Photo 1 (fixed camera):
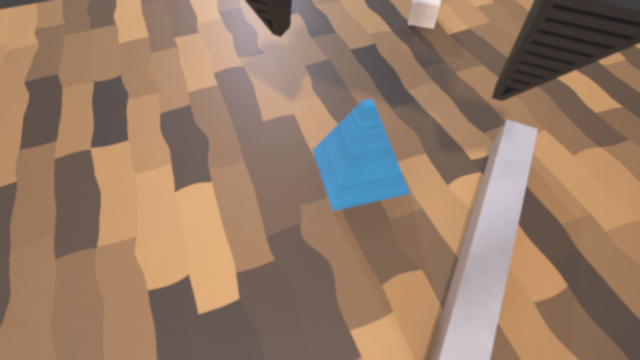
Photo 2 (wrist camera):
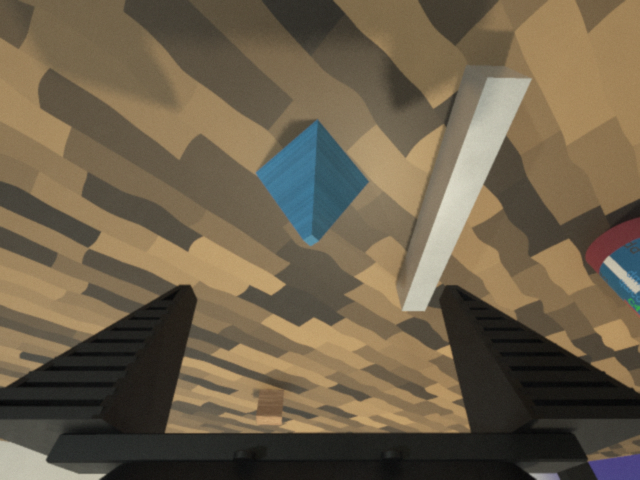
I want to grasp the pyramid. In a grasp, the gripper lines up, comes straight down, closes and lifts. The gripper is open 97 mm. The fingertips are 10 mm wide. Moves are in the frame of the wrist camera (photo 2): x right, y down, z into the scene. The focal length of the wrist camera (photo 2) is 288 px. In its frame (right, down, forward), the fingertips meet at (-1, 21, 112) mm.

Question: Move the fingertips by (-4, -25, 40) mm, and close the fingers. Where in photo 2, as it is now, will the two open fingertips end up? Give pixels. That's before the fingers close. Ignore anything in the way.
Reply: (220, 231) and (403, 231)

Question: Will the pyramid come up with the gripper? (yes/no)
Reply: no

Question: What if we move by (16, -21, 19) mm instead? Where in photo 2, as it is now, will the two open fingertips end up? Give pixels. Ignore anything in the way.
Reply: (248, 238) and (459, 239)

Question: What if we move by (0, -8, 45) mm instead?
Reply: (231, 263) and (408, 263)
